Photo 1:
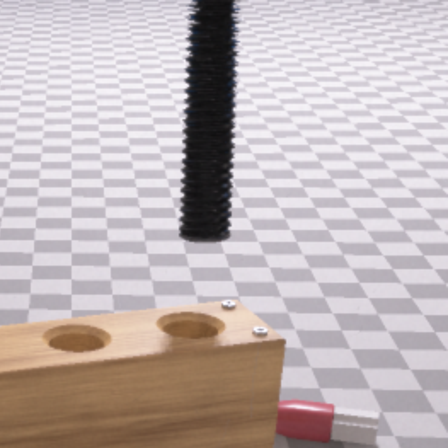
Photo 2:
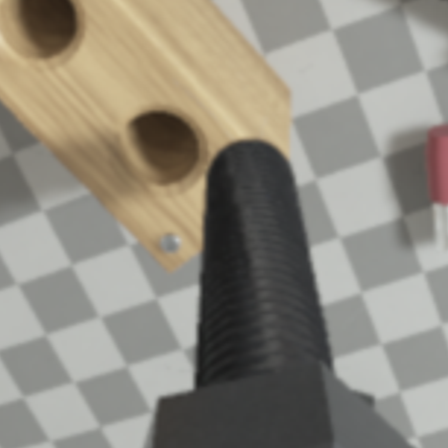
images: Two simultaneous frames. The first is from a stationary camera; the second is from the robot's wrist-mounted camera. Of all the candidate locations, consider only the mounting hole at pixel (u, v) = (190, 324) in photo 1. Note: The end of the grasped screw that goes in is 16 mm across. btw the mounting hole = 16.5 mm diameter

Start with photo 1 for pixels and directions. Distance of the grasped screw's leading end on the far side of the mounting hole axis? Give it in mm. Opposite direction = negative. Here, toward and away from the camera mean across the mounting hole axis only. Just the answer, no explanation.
20

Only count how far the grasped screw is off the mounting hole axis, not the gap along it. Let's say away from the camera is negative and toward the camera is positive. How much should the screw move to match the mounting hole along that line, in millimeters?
+20 mm

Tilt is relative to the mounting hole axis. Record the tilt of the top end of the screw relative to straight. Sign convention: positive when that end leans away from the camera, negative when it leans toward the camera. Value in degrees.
5°

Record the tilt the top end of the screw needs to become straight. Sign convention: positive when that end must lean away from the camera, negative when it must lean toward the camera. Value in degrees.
-5°

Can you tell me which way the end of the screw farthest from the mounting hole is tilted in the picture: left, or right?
Left
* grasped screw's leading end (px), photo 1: [204, 237]
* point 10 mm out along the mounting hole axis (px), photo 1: [193, 293]
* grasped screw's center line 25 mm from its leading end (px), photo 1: [207, 154]
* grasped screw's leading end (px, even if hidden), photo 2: [249, 178]
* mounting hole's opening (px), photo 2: [157, 152]
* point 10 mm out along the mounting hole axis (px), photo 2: [150, 170]
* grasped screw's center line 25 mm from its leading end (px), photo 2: [253, 232]
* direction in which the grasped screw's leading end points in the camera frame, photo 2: [0.02, -0.40, 0.92]
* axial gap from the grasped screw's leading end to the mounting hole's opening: 21 mm
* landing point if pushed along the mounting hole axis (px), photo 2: [255, 138]
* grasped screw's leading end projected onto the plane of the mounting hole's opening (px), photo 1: [199, 301]

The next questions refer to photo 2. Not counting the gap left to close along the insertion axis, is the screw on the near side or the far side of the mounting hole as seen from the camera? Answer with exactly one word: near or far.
near

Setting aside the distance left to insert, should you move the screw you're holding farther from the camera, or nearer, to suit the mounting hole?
Farther
